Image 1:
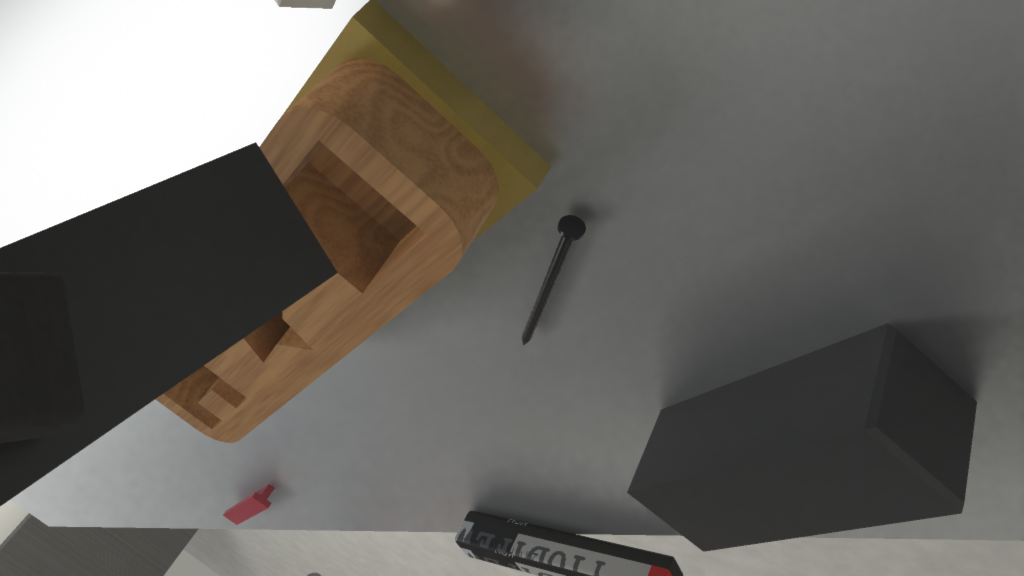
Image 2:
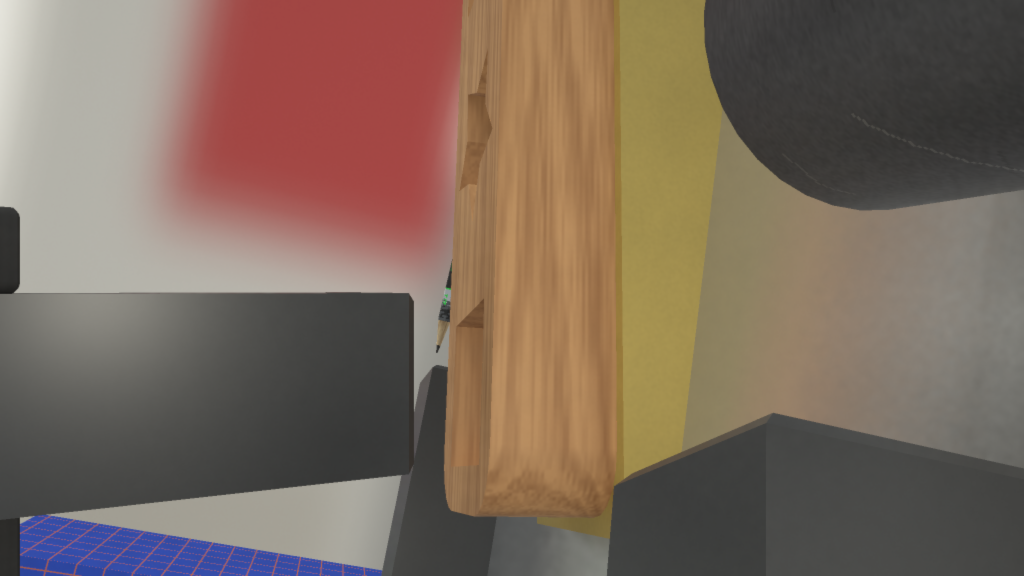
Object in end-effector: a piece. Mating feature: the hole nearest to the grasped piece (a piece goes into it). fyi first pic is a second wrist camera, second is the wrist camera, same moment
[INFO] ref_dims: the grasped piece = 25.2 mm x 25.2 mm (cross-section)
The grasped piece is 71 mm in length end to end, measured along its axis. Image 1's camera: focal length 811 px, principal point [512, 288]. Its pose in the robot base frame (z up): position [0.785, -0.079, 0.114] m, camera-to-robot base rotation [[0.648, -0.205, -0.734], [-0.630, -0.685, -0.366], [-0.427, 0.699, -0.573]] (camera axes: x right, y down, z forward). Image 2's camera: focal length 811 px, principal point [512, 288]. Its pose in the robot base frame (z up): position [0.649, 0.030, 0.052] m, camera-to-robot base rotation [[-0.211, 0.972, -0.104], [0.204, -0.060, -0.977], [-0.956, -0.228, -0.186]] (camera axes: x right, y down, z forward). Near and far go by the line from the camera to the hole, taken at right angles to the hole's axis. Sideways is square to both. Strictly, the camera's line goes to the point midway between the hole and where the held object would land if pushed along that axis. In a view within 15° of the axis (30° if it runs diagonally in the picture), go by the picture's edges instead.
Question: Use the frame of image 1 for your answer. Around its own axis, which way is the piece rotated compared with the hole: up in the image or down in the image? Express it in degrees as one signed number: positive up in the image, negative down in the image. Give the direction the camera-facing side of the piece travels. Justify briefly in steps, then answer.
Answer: Across its leading end, its midline runs from [221, 176] to [293, 287]
Matched to the hole, that would run from [214, 182] to [300, 281]
So it's rolled about 12° down in the image
=> -12
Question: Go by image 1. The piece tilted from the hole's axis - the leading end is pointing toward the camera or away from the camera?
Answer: Away
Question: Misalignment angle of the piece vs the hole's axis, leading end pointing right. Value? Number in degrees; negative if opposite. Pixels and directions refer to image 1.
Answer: 13
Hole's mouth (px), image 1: [342, 222]
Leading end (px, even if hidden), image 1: [258, 232]
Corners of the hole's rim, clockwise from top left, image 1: [318, 139], [428, 235], [362, 293], [262, 210]
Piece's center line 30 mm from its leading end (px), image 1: [122, 307]
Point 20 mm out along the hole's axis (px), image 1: [286, 289]
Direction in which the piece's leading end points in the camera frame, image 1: [0.42, -0.42, 0.81]
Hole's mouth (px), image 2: [466, 388]
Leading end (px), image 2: [387, 374]
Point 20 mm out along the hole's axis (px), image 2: [346, 382]
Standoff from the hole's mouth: 14.2 mm
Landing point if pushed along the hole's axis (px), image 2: [478, 379]
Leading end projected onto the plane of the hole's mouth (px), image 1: [299, 188]
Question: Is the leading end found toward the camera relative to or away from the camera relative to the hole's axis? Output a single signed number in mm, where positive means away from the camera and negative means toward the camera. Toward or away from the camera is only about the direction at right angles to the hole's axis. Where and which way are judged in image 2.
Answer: -10.0
